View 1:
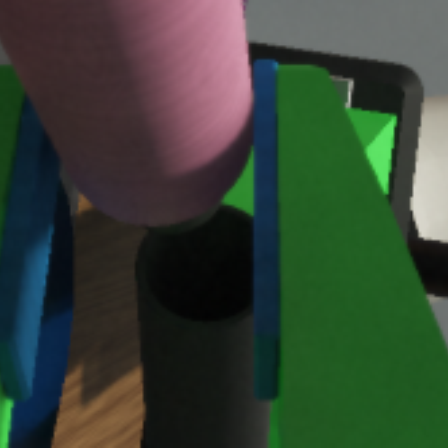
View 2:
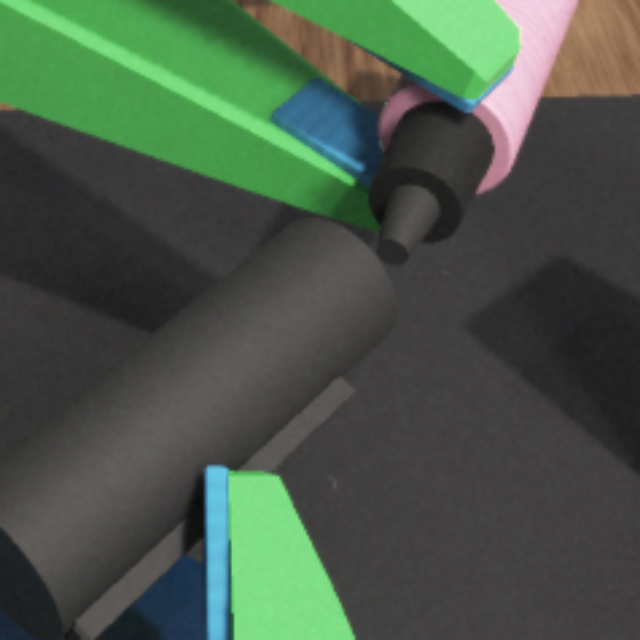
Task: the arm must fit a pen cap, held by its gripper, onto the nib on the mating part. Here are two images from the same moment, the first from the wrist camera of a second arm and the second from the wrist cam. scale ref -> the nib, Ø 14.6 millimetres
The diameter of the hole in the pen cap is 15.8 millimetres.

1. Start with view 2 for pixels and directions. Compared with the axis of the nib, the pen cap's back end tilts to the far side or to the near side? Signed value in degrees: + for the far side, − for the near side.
4

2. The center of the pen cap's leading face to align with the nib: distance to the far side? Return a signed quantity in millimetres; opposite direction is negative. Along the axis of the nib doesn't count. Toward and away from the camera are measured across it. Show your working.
View 2: leading end at [338, 279], nib at [392, 252]
View 1: leading end at [207, 262], nib at [180, 201]
Let g be the gap along the axis, d the offset away from view 2's camera, and s the offset to the right in view 2
s ≈ -4.5 mm
In view 2 it looks 5.9 mm out along the axis: 0.7 g + 0.72 d + 0.01 s = 5.9
In view 1 it looks 1.0 mm across the axis (right is positive): -0.96 d + 0.28 s = 1.0
Solving: g = 10.9 mm, d = -2.4 mm
So: 2.4

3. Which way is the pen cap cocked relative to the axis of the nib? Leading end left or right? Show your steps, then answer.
Leading end at [338, 279]
50 mm back along its center line: [40, 535]
If it were straight, that would be at [168, 612]
The difference has a component of 153.0 px left
At about 10.04 px/mm, that's 153.0 / 10.04 = 15.2 mm
Its back end leans asin(15.2 / 50) = 18° that way, so its leading end points right
So: Right
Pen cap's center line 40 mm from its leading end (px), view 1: [207, 418]
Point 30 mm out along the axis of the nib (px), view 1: [199, 265]
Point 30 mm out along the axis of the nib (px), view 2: [313, 417]
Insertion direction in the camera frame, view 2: [0.41, -0.61, 0.67]
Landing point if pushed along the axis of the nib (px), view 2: [366, 225]
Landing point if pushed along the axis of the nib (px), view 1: [200, 238]

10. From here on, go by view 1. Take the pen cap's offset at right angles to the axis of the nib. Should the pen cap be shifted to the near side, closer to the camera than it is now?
No

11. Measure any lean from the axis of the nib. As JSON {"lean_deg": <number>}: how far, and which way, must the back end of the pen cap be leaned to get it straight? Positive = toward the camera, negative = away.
{"lean_deg": -16}
